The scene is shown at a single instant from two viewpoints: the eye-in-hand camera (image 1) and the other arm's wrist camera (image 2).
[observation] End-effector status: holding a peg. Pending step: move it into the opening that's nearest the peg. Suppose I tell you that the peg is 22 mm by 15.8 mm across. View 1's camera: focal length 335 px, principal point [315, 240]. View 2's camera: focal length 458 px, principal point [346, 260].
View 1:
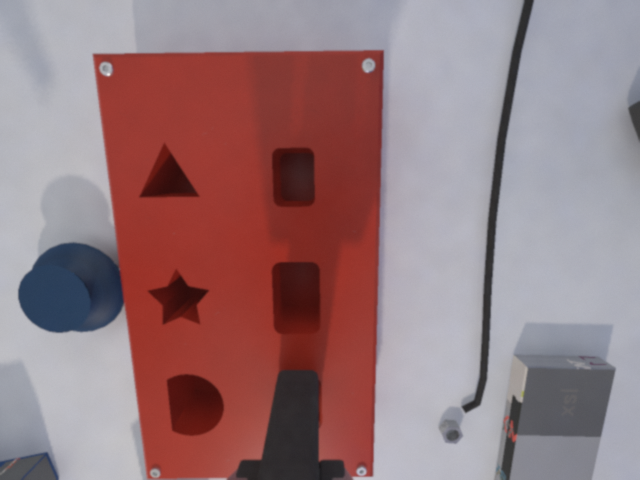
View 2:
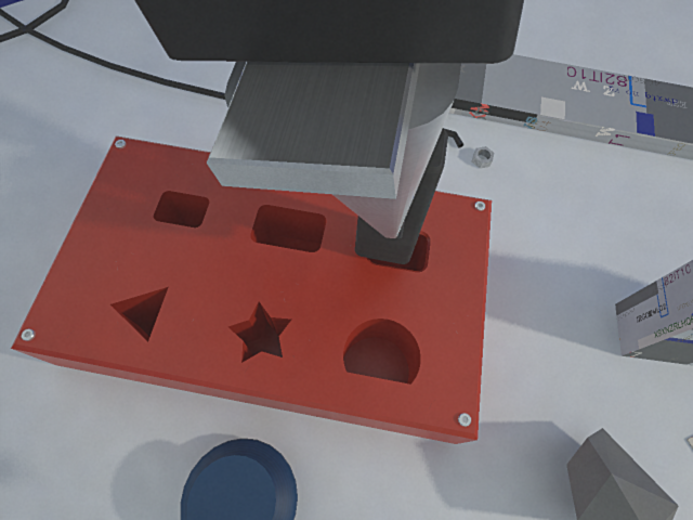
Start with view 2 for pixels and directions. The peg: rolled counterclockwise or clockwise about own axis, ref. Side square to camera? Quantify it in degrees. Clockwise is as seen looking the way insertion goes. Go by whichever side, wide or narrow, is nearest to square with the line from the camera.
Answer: 2° counterclockwise

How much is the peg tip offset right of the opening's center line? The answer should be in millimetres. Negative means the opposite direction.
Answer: -5.9

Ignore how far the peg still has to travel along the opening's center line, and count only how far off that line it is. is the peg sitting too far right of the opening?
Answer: no
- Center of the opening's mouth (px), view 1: [298, 404]
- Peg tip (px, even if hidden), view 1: [298, 393]
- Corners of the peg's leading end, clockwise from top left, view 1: [280, 370], [315, 370], [315, 415], [281, 415]
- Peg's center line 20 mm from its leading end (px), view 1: [295, 431]
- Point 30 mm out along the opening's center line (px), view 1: [294, 468]
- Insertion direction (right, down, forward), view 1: [0.00, -0.19, 0.98]
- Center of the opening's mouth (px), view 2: [398, 247]
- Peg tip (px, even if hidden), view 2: [384, 243]
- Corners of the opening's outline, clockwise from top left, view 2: [373, 224], [429, 234], [424, 271], [366, 261]
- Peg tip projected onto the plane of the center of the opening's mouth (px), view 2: [383, 245]
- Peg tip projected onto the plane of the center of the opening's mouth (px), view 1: [298, 391]
